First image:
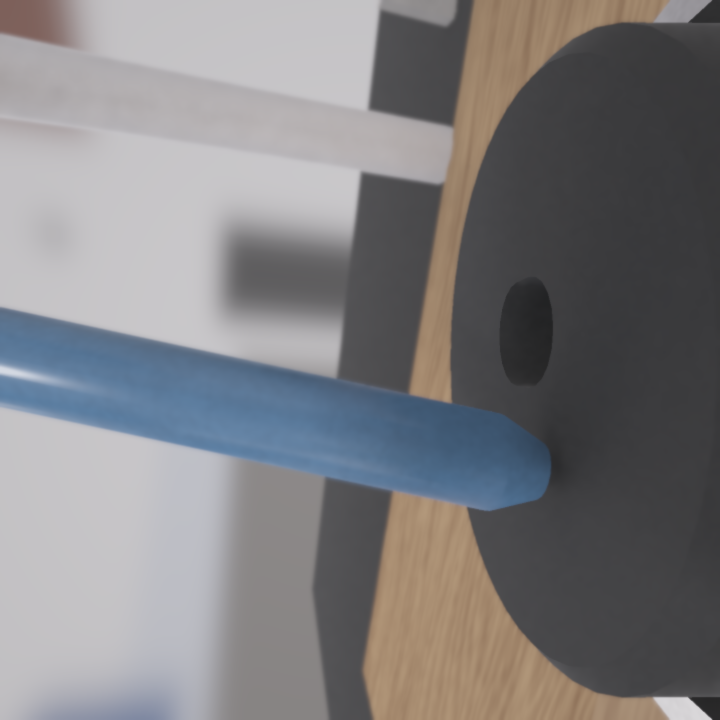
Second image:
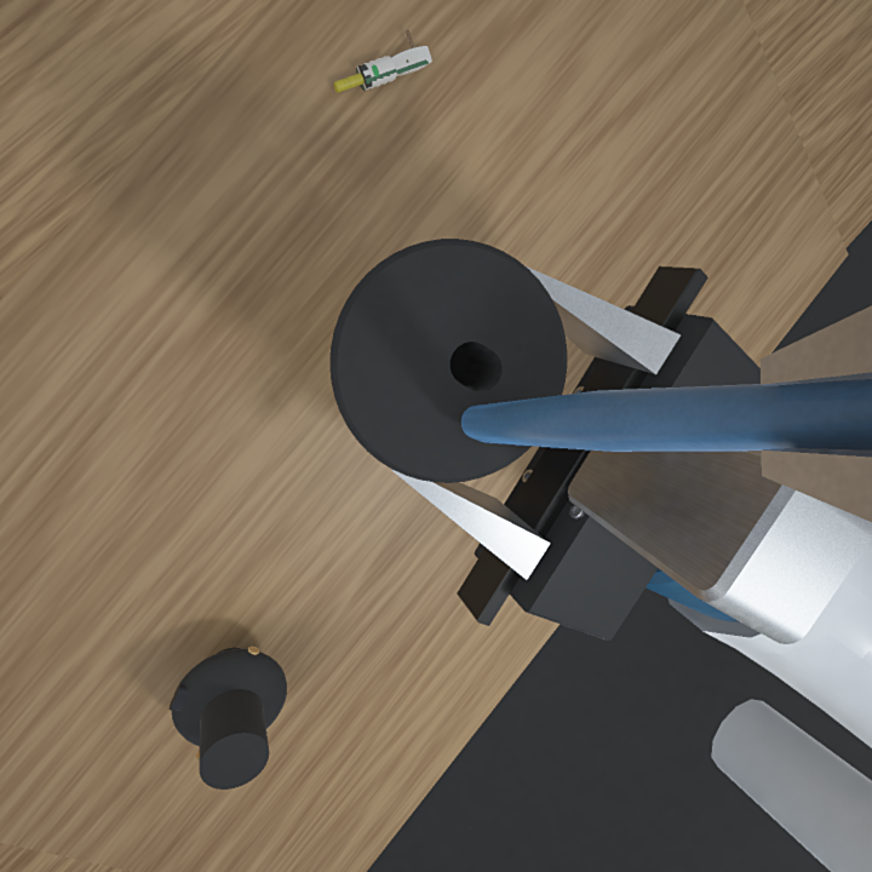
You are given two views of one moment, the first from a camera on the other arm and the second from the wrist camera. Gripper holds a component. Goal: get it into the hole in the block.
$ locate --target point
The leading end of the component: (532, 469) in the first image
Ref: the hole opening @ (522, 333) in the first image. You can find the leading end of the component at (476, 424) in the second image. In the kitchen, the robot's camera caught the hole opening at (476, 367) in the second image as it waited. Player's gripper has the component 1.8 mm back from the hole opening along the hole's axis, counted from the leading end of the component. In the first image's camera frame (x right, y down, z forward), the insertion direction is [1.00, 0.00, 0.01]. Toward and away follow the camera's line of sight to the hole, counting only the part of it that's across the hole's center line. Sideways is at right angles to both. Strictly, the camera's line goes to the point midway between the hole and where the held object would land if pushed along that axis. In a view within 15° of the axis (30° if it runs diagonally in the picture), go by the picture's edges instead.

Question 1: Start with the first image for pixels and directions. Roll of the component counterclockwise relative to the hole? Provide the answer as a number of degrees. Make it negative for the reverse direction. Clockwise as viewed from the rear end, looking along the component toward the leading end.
9

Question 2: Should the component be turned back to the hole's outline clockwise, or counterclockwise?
clockwise

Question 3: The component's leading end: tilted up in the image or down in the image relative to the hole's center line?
Down

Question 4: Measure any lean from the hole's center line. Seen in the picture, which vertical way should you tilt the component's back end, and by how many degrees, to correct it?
Down, 12°

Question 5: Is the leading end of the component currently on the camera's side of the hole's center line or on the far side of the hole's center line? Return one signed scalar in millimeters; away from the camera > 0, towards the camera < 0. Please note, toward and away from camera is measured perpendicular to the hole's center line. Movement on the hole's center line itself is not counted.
-6

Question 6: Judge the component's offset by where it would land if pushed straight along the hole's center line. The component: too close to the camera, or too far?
Too close

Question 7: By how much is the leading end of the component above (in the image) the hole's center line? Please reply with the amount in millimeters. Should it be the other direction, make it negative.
-12

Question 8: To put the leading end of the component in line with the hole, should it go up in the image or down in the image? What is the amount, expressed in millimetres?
Up, 12 mm
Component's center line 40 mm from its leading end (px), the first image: (65, 369)
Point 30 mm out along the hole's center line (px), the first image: (221, 333)
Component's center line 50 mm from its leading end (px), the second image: (591, 421)
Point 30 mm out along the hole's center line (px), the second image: (516, 378)
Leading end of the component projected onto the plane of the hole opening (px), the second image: (474, 423)
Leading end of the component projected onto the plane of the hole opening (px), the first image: (553, 469)

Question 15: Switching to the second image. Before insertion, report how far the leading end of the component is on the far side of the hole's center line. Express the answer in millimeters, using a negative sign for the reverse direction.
6
